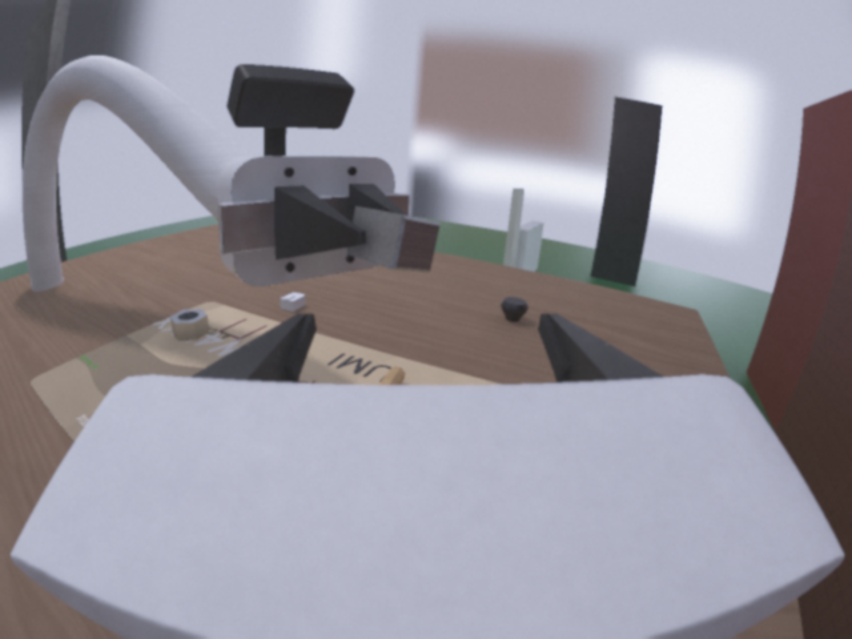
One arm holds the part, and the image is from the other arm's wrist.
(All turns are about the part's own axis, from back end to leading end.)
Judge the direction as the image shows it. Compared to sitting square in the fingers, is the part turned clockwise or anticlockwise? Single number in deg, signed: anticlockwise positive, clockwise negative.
-11
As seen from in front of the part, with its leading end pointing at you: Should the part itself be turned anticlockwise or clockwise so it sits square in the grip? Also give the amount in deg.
anticlockwise, 11°
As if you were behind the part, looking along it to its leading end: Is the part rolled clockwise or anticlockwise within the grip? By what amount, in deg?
anticlockwise, 11°
